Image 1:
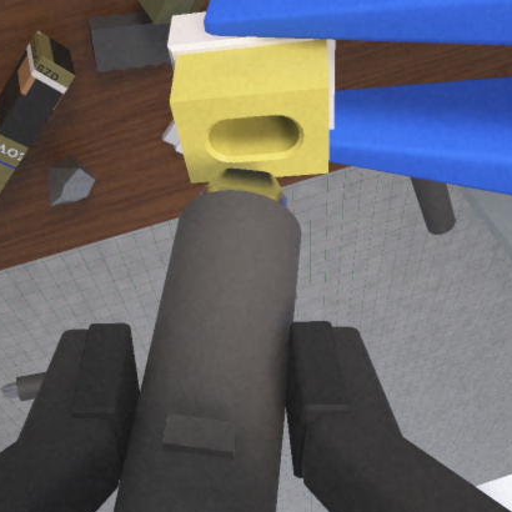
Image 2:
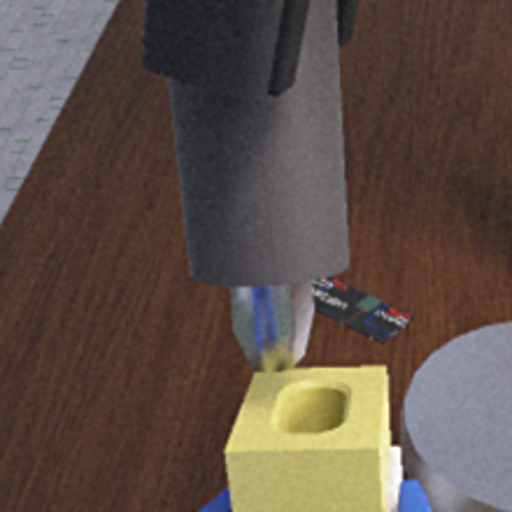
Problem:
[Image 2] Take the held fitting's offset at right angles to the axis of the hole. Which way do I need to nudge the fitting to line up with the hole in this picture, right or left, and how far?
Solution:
Right, 4.0 mm
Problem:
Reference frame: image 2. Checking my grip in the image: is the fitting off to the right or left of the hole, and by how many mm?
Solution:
Left, 4.0 mm
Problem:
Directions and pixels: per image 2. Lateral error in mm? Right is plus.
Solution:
-4.0 mm
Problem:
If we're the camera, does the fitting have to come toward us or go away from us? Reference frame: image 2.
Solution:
toward us
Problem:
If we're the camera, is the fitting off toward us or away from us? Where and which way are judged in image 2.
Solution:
away from us
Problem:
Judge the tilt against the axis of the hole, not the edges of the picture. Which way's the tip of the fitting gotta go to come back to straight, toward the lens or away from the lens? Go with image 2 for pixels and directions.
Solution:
Away
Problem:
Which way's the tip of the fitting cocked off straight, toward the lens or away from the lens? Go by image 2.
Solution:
Toward
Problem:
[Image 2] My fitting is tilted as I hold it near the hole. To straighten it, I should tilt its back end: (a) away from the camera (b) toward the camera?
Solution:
b
